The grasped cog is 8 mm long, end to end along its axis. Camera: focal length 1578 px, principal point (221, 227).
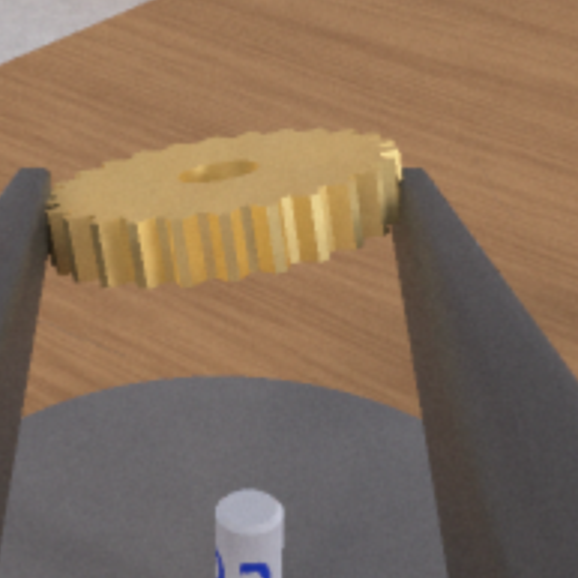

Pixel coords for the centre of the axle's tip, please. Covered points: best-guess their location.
(249, 507)

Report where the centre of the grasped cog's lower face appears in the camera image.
(227, 231)

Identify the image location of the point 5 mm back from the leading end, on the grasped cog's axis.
(221, 195)

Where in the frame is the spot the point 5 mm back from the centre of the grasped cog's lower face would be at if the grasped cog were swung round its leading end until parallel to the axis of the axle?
(227, 198)

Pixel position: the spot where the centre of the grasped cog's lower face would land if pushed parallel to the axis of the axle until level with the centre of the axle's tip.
(226, 505)

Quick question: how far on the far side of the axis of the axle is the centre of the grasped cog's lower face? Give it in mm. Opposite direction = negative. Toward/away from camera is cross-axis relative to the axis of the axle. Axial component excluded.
0.3

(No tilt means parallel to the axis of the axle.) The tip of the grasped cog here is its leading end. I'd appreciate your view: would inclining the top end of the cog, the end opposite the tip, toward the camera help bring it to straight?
Yes

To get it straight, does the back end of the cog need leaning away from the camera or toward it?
Toward the camera

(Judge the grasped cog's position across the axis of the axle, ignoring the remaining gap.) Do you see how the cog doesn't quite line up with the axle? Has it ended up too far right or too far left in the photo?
It's ended up too far left.

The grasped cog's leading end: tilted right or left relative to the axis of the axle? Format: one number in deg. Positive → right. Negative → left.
9
